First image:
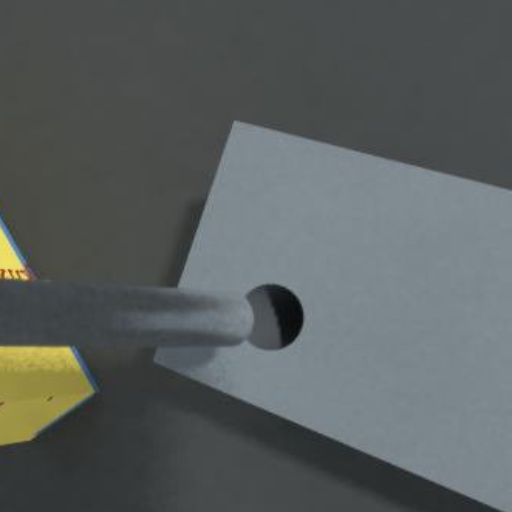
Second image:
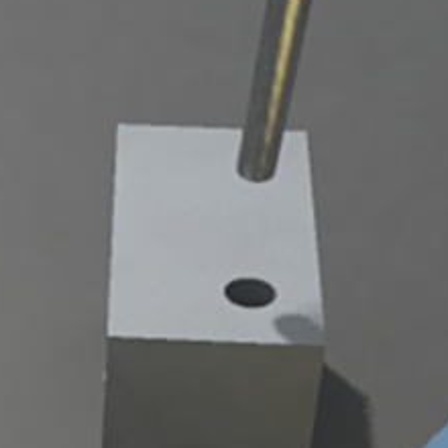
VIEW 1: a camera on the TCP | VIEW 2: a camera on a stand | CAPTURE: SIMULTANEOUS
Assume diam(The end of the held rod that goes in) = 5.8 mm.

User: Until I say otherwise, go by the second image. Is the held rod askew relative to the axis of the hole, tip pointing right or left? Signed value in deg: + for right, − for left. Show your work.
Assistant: Tip at (255, 168)
20 mm back along its center line: (277, 58)
If it were straight, that would be at (269, 40)
The difference has a component of 9.8 px right
At about 7.46 px/mm, that's 9.8 / 7.46 = 1.3 mm
Its tail end leans asin(1.3 / 20) = 4° that way, so its tip points left
Answer: -4
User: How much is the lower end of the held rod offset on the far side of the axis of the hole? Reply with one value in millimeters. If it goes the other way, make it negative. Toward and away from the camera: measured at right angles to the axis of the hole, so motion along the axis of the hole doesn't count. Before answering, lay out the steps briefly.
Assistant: The second image: tip at (255, 168), hole at (250, 292)
The first image: tip at (228, 319), hole at (270, 317)
Let g be the gap along the axis, d the offset away from the second image's camera, and s the offset to the right in the second image
s ≈ -1.2 mm
In the second image it looks 17.5 mm out along the axis: 0.82 g + 0.58 d = 17.5
In the first image it looks 4.0 mm out along the axis: 0.35 g - 0.84 d + 0.41 s = 4.0
Solving: g = 19.4 mm, d = 2.7 mm
Answer: 2.7
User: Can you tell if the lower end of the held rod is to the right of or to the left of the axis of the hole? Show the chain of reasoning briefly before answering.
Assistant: Tip at (255, 168), hole at (250, 292)
Gap along the axis ≈ 19.4 mm
Pushed straight in, it lands at (243, 281)
Its miss has a component of 8.1 px left
Scale that way ≈ 6.73 px/mm
Offset = 8.1 / 6.73 = 1.2 mm
Answer: left
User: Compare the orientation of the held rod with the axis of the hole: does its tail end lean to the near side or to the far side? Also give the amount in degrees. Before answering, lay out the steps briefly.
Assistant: If it were straight, the held rod would be seen about 59° from end-on
It's seen about 48° from end-on
Its tail end leans 59 - 48 = 11° to the near side, so its tip points to the far side
Answer: 11 deg to the near side
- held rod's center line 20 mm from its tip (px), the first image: (97, 315)
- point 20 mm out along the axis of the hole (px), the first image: (197, 317)
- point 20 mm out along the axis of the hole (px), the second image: (263, 176)
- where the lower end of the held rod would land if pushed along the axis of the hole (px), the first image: (296, 318)
